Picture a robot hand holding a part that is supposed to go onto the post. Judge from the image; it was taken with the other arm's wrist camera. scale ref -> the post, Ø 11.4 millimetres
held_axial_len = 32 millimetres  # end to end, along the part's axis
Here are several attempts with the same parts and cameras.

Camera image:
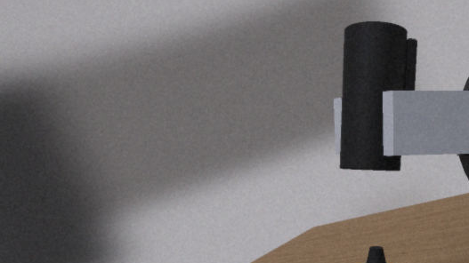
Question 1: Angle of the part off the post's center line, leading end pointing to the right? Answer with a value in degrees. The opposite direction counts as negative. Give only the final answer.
-2
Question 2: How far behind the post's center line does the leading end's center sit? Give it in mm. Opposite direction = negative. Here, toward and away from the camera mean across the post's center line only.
-1.7

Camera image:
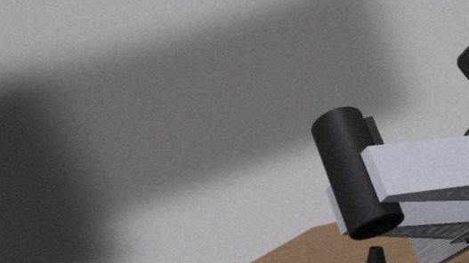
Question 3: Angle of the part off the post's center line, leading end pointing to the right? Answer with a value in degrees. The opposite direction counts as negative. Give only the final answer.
+21
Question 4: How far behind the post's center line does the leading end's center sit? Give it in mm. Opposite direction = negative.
-0.3
